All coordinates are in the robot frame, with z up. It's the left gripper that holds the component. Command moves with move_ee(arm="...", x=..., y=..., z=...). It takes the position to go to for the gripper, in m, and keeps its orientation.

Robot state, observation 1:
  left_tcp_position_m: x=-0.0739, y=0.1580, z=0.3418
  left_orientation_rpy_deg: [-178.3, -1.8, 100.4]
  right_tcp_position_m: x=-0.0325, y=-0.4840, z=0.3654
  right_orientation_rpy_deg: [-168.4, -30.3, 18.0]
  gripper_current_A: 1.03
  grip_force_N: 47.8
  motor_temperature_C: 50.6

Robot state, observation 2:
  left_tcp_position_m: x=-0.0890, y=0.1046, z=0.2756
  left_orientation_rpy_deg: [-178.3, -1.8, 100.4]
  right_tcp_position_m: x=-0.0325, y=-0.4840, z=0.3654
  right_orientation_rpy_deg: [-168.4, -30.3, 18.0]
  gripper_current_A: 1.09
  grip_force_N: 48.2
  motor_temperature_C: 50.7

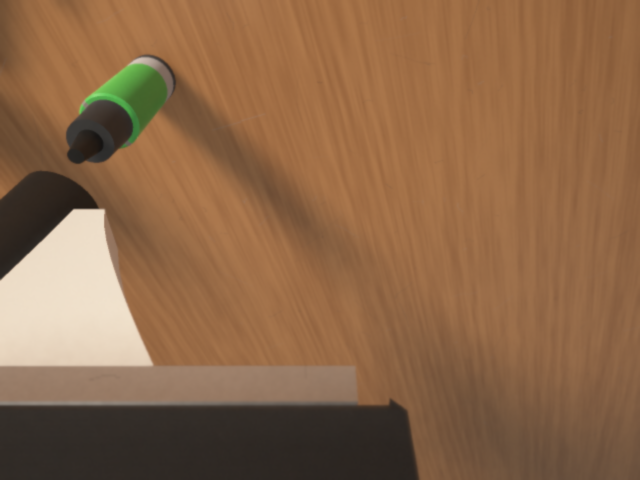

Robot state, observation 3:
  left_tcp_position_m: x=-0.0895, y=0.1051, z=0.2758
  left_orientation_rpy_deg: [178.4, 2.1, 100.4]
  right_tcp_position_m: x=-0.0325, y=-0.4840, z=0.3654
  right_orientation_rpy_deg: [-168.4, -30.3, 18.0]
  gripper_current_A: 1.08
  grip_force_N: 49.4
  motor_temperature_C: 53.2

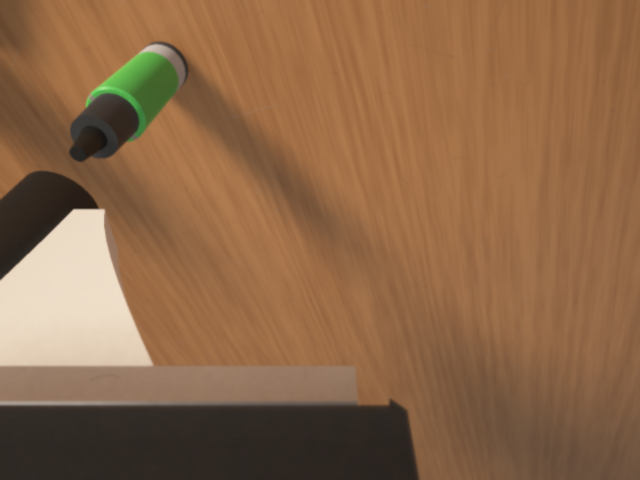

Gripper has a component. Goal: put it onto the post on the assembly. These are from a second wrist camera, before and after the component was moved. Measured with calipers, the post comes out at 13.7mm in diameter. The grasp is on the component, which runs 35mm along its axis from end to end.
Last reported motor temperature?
53.2 C

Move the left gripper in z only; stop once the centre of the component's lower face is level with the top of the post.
move_ee(arm="left", x=-0.0895, y=0.1051, z=0.2630)
